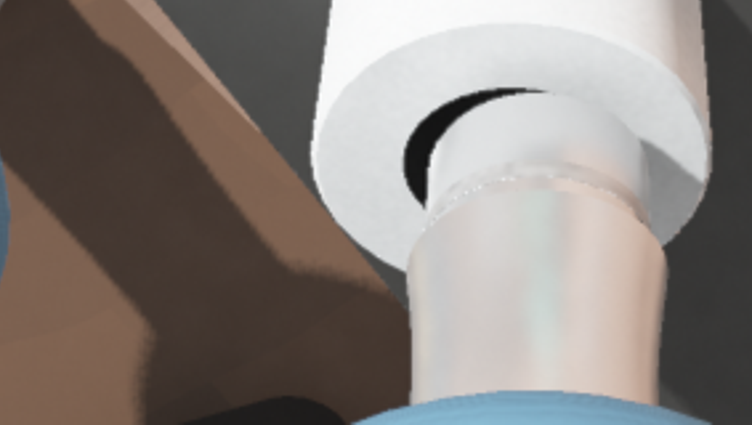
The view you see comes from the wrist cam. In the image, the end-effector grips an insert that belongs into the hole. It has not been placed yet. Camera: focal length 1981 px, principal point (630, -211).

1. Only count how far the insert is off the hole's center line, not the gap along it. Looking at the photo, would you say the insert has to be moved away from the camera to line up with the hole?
Yes
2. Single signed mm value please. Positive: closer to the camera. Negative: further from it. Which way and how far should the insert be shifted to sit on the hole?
-1.8
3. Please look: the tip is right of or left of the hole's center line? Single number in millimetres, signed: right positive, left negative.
2.0
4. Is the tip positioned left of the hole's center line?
No
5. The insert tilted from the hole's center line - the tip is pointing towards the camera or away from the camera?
Towards
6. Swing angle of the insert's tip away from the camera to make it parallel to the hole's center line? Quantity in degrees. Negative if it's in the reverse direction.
1.7
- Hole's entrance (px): (512, 166)
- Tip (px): (539, 165)
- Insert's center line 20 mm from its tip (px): (535, 398)
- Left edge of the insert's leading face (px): (435, 163)
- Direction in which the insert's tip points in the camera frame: [-0.02, -0.61, 0.79]
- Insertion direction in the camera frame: [-0.03, -0.59, 0.81]
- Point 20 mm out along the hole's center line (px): (505, 390)
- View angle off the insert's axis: 48.4°
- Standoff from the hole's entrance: 1.5 mm
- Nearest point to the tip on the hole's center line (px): (511, 181)
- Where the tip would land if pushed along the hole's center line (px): (539, 149)
